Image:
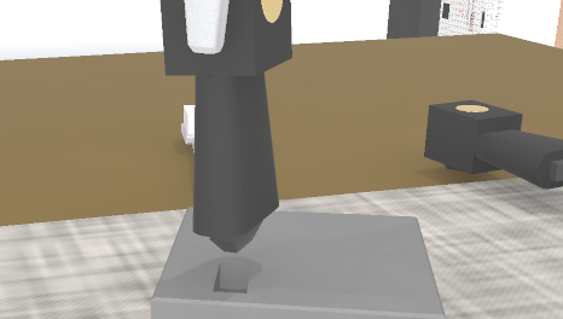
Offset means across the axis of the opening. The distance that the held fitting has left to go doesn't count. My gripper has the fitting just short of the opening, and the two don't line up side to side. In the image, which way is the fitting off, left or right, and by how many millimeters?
Right, 1.1 mm
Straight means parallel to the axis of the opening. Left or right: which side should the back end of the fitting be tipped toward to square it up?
Right
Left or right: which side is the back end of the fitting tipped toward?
Left
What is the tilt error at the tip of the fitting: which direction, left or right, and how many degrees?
Right, 4.1°
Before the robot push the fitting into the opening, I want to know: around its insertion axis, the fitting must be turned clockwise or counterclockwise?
Counterclockwise
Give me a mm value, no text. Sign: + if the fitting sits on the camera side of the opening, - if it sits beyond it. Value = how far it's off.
-4.0
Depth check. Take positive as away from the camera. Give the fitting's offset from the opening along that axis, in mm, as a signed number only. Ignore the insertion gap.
+4.0
